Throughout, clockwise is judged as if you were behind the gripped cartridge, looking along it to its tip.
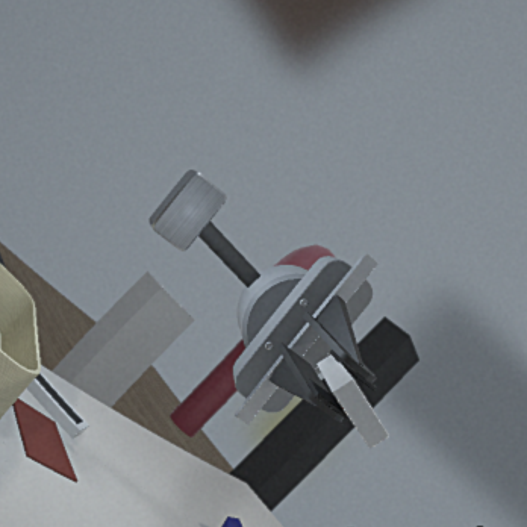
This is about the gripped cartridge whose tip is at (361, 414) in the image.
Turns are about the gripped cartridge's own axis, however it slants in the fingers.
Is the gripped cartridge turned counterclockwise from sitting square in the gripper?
yes
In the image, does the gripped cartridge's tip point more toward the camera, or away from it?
toward
